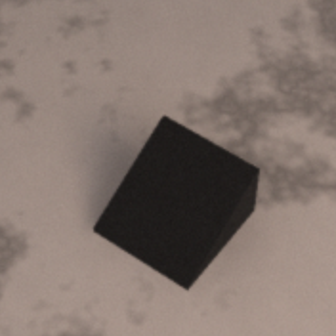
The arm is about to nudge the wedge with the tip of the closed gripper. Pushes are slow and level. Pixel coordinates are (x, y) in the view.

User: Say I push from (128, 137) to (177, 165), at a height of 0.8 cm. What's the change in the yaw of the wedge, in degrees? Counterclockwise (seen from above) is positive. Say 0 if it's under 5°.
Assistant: -9
